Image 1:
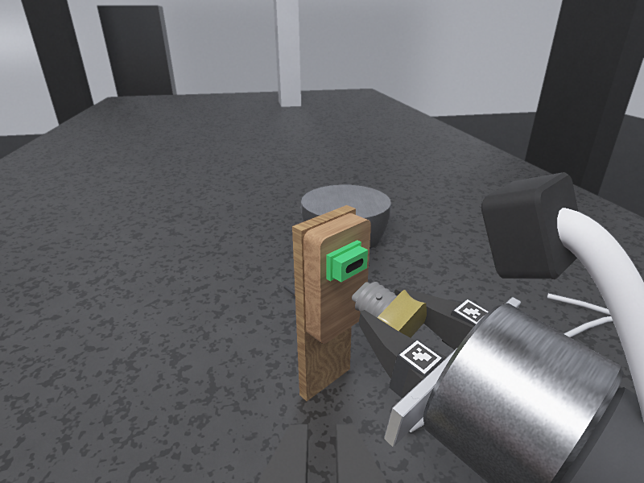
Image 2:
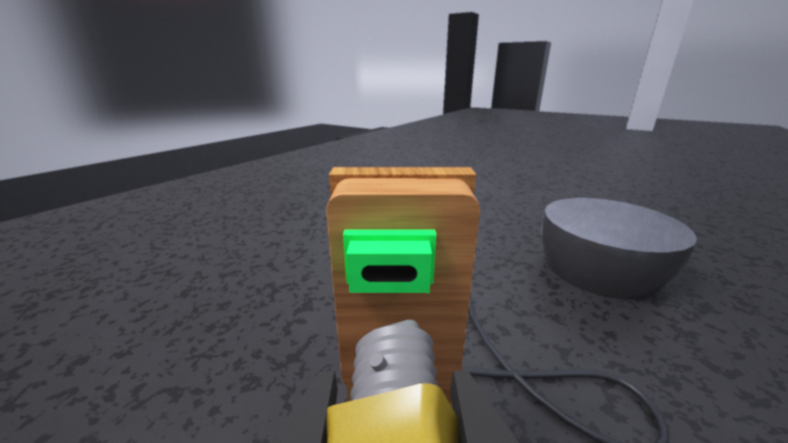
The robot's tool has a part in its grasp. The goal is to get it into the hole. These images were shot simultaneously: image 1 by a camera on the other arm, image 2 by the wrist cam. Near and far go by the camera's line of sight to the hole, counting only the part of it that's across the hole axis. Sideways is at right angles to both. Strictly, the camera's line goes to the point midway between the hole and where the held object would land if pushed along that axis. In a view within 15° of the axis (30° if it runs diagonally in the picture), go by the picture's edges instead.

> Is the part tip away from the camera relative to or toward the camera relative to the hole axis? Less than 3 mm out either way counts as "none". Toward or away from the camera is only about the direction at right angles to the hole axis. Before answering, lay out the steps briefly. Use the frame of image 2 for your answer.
Image 2: tip at [394, 330], hole at [389, 273]
Image 1: tip at [359, 290], hole at [354, 265]
Let g be the gap along the axis, d the offset away from image 2's camera, and s the offset to the right in image 2
s ≈ 1.7 mm
In image 2 it looks 16.8 mm out along the axis: 0.55 g + 0.83 d - 0.01 s = 16.8
In image 1 it looks 10.0 mm out along the axis: 0.82 g + 0.35 d + 0.44 s = 10.0
Solving: g = 3.7 mm, d = 17.8 mm
Final answer: away
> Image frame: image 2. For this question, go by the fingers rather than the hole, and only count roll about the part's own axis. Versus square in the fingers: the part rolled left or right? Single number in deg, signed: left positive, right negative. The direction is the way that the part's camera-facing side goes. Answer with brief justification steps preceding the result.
Across its tip, its midline runs from [371, 336] to [417, 323]
Square in the fingers, that would run from [369, 330] to [418, 330]
So it's rolled about 23° left
Final answer: 23
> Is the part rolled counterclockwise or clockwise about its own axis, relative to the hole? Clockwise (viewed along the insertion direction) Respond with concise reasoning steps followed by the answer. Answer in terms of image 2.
Across its tip, its midline runs from [371, 336] to [417, 323]
Matched to the hole, that would run from [369, 330] to [418, 330]
So it's rolled about 23° counterclockwise
Final answer: counterclockwise
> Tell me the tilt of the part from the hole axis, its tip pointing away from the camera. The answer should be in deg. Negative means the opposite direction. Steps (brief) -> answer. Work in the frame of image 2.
If it were straight, the part would be seen about 43° from end-on
It's seen about 50° from end-on
Its tail end leans 50 - 43 = 7° away from the camera, so its tip points toward the camera
Final answer: -7
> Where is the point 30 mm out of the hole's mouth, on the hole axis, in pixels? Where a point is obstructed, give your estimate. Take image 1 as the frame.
[393, 285]
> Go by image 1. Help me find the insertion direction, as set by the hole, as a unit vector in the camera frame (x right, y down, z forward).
[-0.68, -0.34, 0.64]
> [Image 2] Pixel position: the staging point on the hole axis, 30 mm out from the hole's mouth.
[386, 354]
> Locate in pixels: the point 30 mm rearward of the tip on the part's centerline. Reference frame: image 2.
[394, 436]
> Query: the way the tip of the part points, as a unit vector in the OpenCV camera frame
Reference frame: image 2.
[0.00, -0.52, 0.85]
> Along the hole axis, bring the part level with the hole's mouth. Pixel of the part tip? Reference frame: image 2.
[394, 321]
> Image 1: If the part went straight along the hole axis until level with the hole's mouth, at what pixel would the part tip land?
[355, 288]
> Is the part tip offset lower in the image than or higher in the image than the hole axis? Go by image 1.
lower
